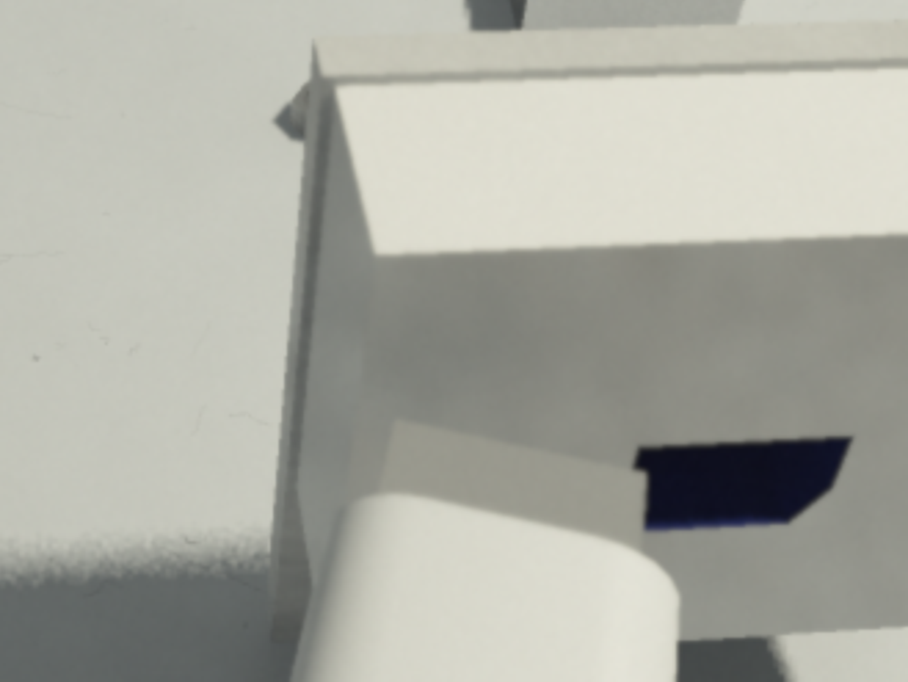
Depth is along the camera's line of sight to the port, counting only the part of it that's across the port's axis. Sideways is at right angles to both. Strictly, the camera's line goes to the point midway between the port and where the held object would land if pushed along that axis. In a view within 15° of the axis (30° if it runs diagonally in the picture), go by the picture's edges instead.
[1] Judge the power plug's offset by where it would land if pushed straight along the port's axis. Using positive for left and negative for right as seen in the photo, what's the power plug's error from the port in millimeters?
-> +17.3 mm
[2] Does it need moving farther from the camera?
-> Yes.
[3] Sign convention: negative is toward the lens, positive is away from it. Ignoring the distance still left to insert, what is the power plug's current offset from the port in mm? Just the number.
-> -22.4
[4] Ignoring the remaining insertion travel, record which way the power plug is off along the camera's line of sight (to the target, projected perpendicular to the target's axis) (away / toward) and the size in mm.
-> Toward, 22.4 mm
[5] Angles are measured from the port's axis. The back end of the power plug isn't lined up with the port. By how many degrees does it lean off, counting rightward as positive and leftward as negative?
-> -19°
